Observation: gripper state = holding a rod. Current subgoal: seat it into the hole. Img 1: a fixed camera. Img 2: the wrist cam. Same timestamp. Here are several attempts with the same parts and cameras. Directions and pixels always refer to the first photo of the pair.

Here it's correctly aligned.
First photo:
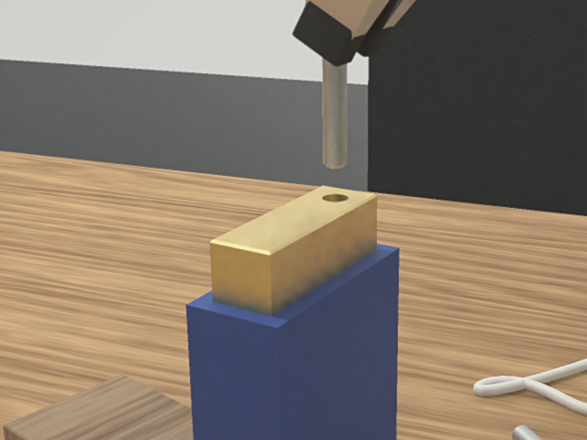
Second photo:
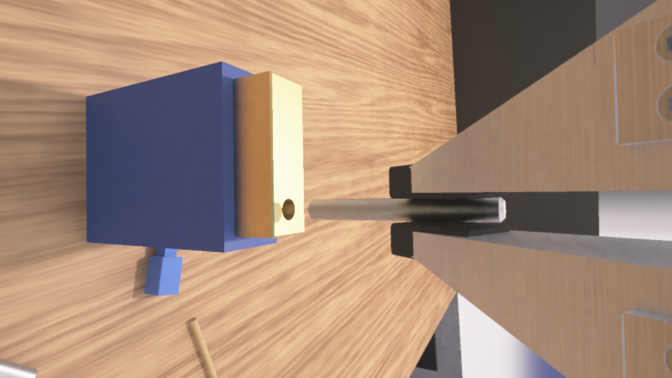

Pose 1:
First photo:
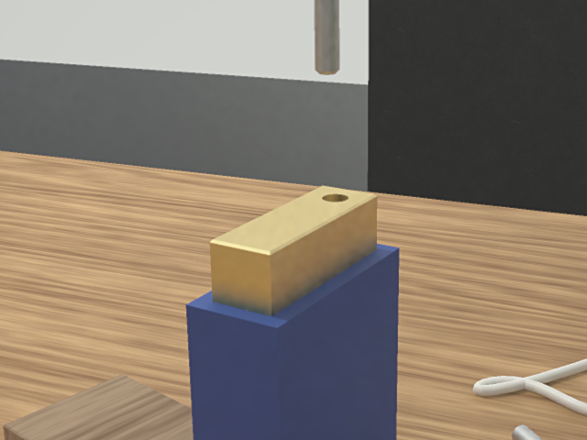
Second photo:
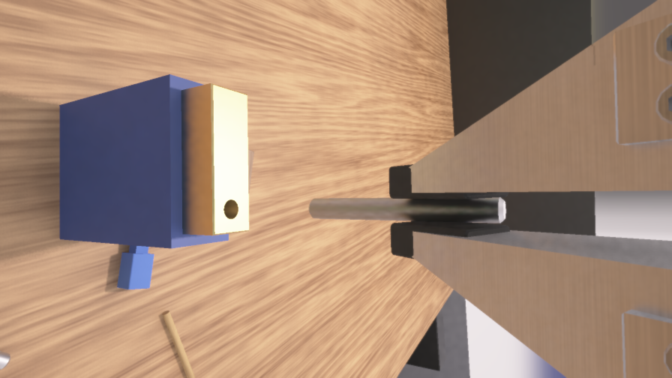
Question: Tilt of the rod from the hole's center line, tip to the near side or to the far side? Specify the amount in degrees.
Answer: 1° to the near side

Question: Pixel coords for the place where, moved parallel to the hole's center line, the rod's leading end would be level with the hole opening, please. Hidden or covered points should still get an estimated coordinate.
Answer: [328, 197]

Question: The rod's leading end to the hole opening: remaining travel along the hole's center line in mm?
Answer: 39.9 mm

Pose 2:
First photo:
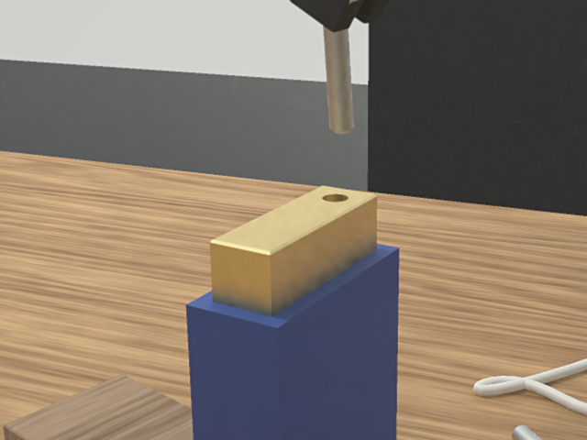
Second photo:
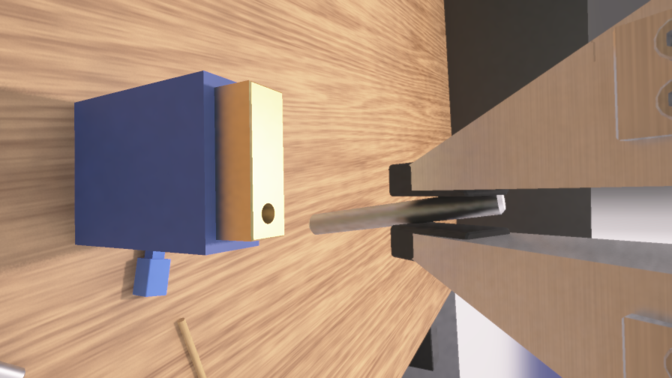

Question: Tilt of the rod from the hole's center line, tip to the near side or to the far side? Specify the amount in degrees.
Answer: 7° to the far side

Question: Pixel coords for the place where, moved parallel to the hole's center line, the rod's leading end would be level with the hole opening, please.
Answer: [342, 194]

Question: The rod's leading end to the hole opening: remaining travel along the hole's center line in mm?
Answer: 21.1 mm

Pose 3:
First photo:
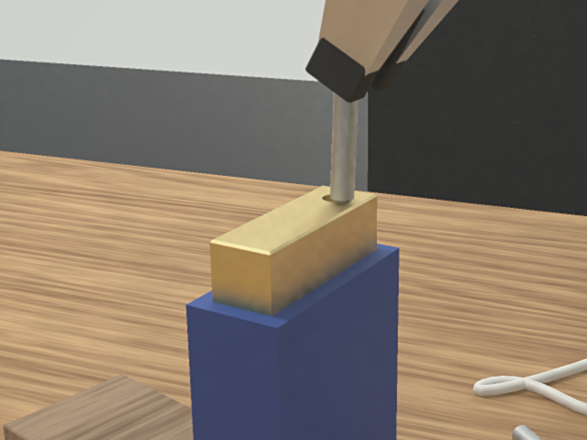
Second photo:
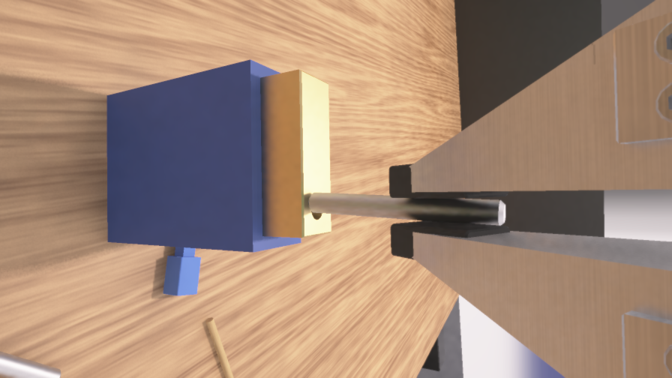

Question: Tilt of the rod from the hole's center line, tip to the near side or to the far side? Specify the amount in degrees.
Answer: 3° to the near side

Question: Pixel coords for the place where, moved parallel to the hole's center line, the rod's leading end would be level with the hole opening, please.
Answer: [341, 202]

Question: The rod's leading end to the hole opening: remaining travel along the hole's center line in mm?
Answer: 0.3 mm

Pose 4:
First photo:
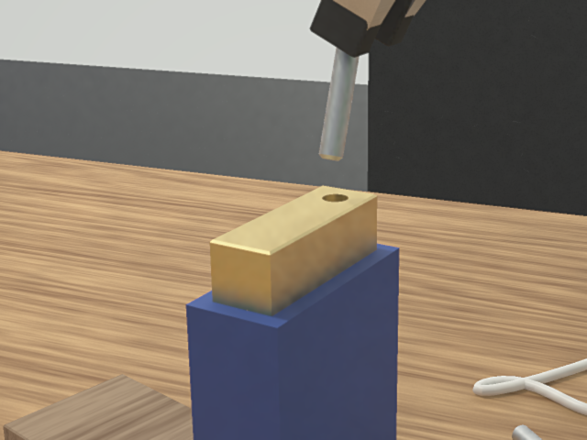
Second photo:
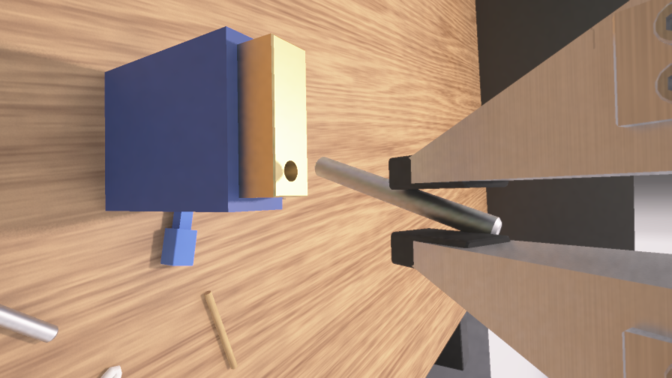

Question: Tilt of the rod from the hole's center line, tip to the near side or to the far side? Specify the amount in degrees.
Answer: 18° to the near side

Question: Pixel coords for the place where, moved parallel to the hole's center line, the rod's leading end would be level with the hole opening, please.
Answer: [330, 198]

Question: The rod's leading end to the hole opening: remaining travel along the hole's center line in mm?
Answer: 12.9 mm
